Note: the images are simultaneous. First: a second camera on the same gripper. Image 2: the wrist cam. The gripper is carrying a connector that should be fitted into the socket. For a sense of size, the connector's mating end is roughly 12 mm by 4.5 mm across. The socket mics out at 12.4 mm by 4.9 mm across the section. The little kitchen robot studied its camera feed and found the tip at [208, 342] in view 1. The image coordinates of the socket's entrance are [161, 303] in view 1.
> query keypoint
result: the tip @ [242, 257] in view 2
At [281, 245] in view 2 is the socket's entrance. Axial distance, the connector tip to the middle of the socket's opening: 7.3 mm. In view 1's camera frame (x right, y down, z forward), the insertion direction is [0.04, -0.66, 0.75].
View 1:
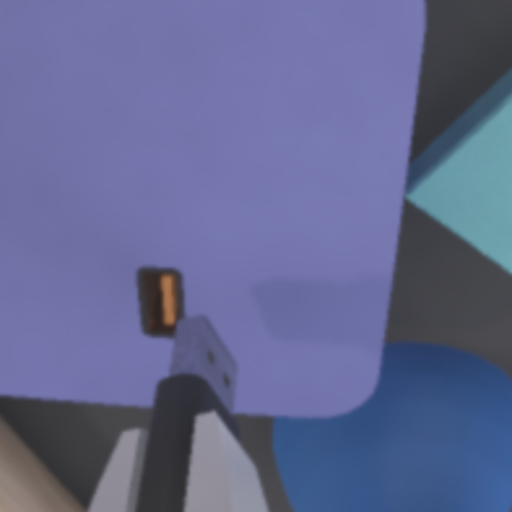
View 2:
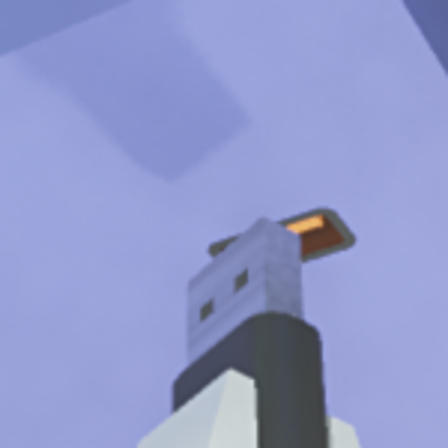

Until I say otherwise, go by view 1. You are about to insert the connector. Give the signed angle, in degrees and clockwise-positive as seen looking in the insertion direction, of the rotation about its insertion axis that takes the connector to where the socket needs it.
+23°
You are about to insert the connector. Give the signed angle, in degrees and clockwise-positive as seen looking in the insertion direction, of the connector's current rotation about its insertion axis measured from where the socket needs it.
-23°
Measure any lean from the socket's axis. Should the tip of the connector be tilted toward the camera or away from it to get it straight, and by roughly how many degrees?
Away from the camera, 4°
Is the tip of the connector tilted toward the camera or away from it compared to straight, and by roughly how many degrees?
Toward the camera, 4°
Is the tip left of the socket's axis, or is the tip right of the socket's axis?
right
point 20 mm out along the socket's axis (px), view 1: [140, 401]
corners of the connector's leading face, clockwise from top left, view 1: [176, 319], [205, 312], [239, 364], [211, 370]
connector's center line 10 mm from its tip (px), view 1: [201, 396]
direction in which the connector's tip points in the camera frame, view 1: [0.03, -0.70, 0.71]
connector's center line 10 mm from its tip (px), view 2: [244, 341]
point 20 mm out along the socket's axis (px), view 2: [277, 412]
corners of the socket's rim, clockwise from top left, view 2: [216, 249], [325, 213], [347, 241], [240, 275]
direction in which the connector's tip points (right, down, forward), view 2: [-0.03, -0.79, 0.61]
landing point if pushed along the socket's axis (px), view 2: [244, 198]
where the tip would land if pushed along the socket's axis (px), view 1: [214, 308]
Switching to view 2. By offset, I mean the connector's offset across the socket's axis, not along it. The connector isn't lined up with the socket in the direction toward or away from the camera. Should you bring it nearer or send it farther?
Farther
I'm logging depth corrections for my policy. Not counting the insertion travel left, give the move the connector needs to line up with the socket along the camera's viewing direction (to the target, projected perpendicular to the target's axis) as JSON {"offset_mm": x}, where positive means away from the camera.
{"offset_mm": 7.2}
